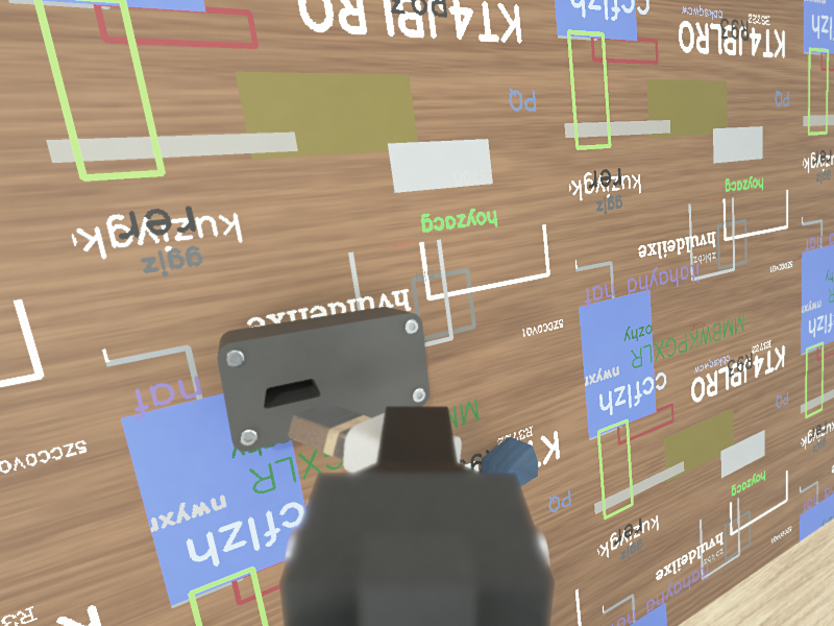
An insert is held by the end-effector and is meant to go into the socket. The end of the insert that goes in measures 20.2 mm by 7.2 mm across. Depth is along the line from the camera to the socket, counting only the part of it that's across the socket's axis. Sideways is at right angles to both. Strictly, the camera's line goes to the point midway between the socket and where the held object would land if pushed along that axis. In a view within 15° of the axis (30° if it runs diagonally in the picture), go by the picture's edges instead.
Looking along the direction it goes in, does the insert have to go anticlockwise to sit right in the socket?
Yes

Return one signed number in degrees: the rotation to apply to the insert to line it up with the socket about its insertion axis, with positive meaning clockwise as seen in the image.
-10

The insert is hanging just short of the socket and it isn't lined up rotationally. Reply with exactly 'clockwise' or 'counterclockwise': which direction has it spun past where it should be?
clockwise

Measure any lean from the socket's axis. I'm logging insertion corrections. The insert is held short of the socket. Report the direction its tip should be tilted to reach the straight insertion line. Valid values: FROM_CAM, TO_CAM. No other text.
FROM_CAM

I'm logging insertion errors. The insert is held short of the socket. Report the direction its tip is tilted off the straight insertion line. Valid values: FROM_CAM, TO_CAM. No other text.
TO_CAM

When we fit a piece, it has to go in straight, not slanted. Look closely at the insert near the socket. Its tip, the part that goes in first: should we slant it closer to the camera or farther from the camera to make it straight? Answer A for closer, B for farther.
B

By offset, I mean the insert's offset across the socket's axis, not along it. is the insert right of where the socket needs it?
yes

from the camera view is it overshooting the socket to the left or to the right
to the right

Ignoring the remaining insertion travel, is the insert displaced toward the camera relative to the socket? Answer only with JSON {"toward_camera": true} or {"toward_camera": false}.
{"toward_camera": false}

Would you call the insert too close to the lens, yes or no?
No

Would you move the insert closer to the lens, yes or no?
Yes

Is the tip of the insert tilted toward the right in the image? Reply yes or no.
no

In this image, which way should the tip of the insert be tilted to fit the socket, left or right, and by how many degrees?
Right, 28 degrees

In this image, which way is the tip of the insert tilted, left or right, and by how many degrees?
Left, 28 degrees
